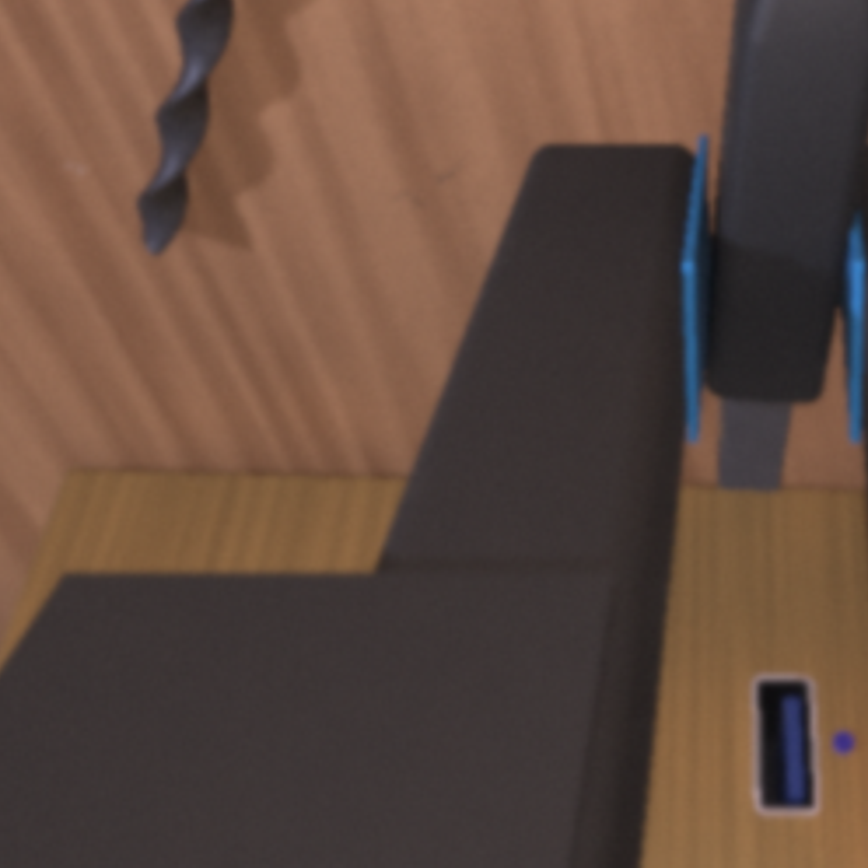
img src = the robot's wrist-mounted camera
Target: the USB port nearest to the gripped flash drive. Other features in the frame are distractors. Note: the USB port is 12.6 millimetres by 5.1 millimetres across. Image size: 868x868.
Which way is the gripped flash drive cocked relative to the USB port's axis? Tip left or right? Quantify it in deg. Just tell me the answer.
Left, 1 degree

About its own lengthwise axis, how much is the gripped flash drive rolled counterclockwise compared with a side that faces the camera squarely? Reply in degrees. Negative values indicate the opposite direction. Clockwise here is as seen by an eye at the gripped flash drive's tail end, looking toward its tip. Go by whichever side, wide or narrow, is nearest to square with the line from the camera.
5

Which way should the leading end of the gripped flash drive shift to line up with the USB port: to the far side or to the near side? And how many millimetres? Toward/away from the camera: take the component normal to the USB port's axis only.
Near side, 2.3 mm

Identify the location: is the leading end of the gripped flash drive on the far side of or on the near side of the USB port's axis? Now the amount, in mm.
Far side, 2.3 mm

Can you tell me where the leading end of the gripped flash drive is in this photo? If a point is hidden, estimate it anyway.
(749, 425)

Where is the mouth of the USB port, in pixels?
(785, 743)

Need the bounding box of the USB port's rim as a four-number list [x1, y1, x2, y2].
[756, 679, 816, 811]

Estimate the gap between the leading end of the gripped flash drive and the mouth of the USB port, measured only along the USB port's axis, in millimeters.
42.4 mm

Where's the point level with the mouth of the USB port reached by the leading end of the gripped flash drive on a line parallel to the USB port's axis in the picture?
(714, 707)

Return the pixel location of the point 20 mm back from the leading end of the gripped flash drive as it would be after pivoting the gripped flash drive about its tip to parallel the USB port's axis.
(772, 235)

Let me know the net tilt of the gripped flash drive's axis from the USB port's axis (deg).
1 degree
